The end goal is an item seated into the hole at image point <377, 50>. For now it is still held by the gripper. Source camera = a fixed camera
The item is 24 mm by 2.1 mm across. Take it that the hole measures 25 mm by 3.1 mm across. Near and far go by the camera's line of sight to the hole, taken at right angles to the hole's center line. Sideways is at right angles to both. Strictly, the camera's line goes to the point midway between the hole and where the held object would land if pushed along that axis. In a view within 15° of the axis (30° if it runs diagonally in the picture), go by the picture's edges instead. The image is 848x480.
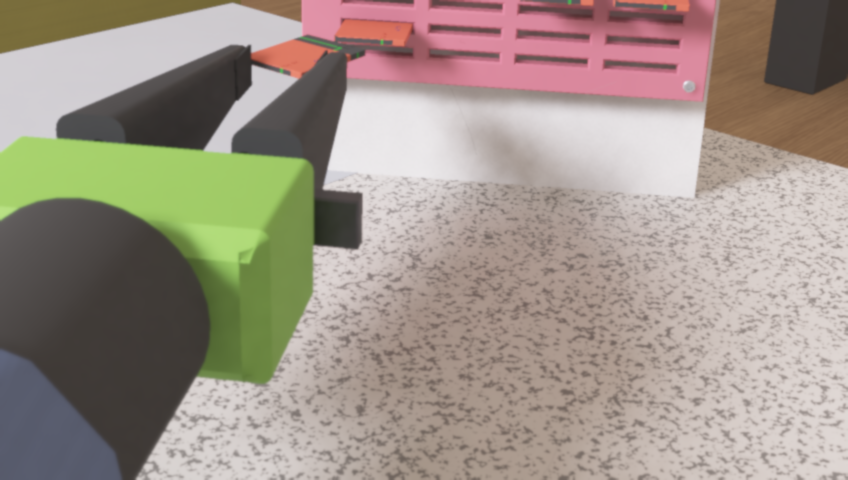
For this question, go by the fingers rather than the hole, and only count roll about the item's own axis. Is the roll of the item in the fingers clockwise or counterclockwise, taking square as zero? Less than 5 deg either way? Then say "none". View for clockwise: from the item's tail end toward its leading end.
none
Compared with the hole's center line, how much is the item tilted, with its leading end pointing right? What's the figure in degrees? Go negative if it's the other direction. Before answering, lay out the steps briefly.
Leading end at [336, 44]
30 mm back along its center line: [275, 66]
If it were straight, that would be at [318, 71]
The difference has a component of 40.9 px left
At about 3.32 px/mm, that's 40.9 / 3.32 = 12.3 mm
Its tail end leans asin(12.3 / 30) = 24° that way, so its leading end points right
So: 24
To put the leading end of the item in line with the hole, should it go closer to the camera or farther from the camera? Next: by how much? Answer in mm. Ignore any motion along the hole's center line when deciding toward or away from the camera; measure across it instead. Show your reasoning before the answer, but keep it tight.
Leading end at [336, 44], hole at [377, 50]
Gap along the axis ≈ 34.8 mm
Pushed straight in, it lands at [354, 17]
Its miss has a component of 16.2 px closer to the camera
Scale that way ≈ 2.73 px/mm
Offset = 16.2 / 2.73 = 5.9 mm
So: Farther, 5.9 mm
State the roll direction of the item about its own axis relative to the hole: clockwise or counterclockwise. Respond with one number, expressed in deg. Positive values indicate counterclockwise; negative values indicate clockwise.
-1
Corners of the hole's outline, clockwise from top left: [342, 44], [412, 48], [412, 57], [342, 52]
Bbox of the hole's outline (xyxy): [342, 44, 412, 57]
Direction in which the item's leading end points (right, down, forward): [0.58, -0.33, 0.75]
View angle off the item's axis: 42 deg
